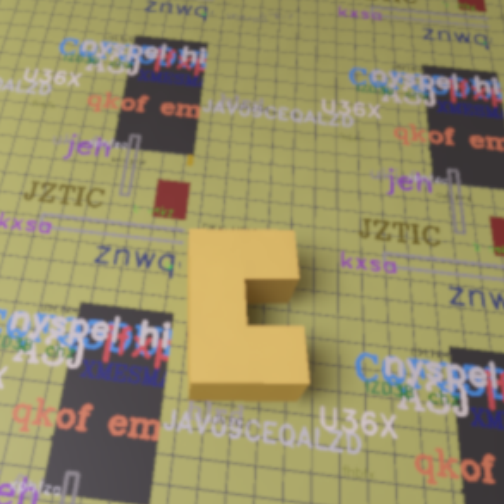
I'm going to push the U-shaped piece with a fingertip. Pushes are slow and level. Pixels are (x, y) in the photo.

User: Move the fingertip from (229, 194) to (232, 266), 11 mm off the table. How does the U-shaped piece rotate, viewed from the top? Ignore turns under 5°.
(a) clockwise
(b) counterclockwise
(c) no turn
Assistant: c
